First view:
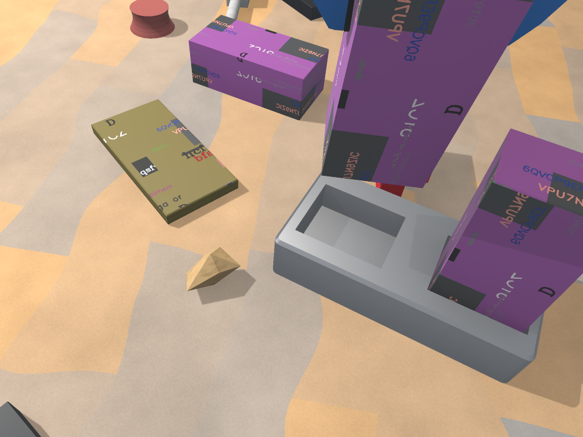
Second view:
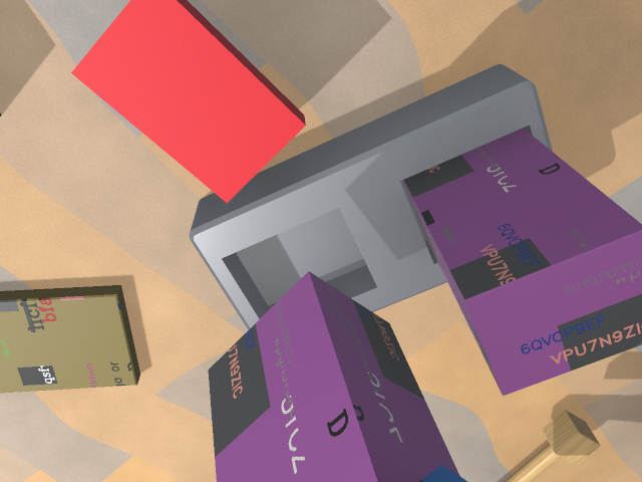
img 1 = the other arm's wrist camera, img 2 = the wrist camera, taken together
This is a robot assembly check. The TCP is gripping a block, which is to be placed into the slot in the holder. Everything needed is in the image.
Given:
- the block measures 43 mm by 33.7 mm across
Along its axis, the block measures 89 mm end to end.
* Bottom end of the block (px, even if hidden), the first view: [372, 150]
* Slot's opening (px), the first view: [351, 223]
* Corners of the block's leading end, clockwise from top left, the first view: [327, 116], [418, 127], [421, 187], [322, 175]
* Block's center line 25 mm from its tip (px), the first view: [386, 111]
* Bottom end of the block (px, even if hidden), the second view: [299, 345]
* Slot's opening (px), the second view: [301, 273]
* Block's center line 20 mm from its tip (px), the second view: [313, 397]
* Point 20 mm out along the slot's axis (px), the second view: [303, 304]
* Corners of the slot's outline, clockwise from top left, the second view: [221, 258], [339, 207], [377, 287], [267, 332]
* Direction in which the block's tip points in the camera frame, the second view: [-0.21, -0.55, 0.81]
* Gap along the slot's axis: 46.1 mm
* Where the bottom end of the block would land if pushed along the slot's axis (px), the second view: [295, 264]
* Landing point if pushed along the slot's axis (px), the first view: [354, 217]

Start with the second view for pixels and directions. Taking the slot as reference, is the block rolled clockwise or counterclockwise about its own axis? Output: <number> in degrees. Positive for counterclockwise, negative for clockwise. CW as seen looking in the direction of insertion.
22.7

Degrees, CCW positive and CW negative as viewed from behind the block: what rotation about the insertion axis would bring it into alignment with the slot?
-22.7°

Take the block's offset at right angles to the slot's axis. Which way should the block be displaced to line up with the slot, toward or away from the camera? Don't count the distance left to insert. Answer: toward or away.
away

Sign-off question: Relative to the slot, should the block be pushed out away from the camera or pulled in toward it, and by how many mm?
Out away from the camera, 3.9 mm

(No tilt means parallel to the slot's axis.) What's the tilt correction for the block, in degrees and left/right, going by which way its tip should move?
8.2° right

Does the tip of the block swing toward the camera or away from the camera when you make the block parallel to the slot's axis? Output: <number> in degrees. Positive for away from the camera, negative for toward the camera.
6.3
